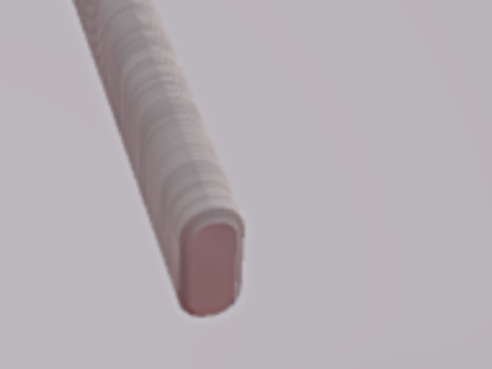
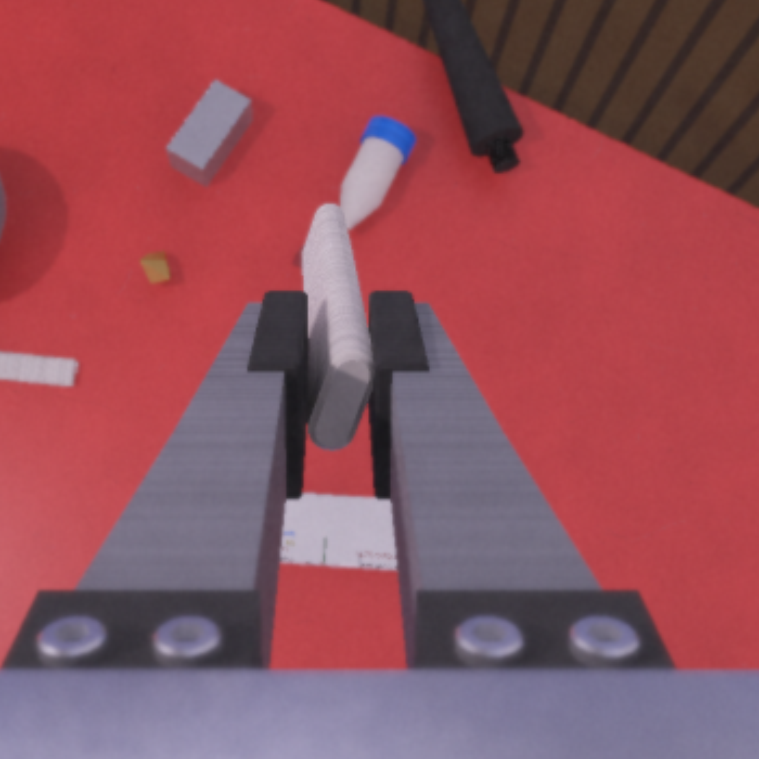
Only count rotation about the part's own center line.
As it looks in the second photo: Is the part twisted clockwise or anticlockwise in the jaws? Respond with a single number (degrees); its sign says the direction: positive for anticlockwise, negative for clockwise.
-19
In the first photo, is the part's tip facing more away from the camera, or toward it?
toward
